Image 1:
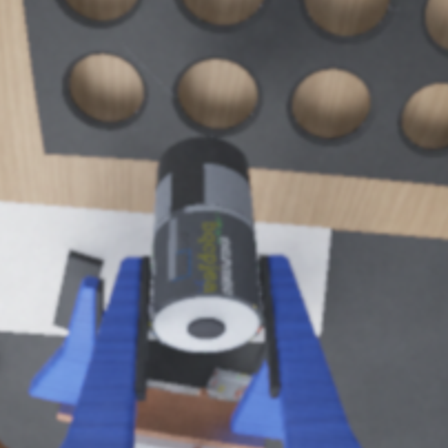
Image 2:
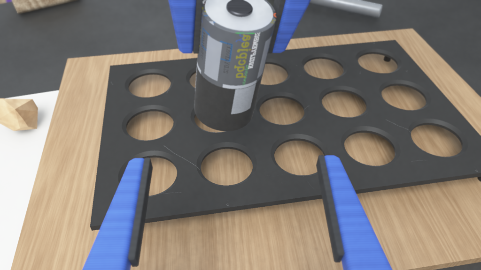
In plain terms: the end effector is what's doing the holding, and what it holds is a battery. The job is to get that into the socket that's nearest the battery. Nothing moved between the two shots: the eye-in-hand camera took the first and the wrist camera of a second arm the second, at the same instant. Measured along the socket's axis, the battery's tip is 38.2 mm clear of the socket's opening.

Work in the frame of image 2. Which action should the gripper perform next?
Tilt the battery's rear end 8° left and 8° farther from the camera, pivoting on its leading end. Shift the battery 3.1 mm farther from the camera. Then slide it straight in.
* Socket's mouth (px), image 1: (217, 98)
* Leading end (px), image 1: (203, 170)
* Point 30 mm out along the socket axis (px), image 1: (208, 146)
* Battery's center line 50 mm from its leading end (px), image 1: (206, 326)
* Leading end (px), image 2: (223, 109)
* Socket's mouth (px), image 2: (226, 163)
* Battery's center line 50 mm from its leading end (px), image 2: (239, 9)
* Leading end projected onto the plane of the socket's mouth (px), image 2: (225, 167)
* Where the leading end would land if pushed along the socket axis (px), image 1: (214, 106)
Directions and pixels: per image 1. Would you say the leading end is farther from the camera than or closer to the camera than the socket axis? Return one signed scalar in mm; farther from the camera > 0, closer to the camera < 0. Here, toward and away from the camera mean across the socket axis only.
3.1
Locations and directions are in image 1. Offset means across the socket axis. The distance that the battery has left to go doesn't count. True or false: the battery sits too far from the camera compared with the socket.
True
